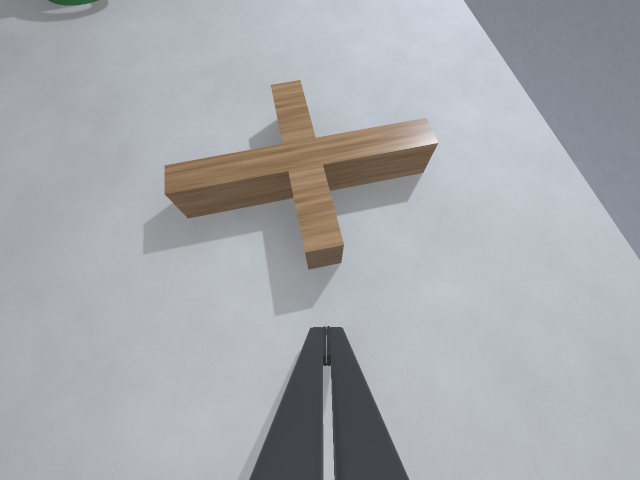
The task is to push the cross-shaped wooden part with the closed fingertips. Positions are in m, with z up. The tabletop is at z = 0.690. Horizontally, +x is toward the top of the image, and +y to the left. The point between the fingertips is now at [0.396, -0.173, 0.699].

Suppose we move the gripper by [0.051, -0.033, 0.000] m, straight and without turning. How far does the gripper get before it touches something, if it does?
All the way
